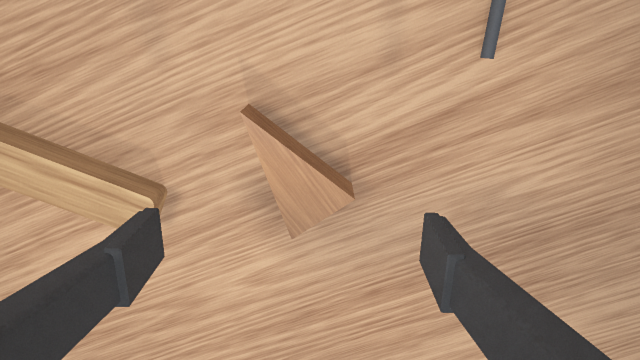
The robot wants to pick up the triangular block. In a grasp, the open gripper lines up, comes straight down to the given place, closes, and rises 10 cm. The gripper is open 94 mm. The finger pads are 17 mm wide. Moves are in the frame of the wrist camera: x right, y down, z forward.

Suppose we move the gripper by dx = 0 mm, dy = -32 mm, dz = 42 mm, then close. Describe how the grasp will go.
It's held firmly, and lifts cleanly.

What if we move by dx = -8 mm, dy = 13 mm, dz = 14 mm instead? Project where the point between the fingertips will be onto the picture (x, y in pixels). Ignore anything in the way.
(275, 262)

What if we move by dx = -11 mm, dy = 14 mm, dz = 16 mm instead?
(266, 265)

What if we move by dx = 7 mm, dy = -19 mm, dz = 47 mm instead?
(314, 181)

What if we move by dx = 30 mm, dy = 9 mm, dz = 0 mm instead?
(374, 259)
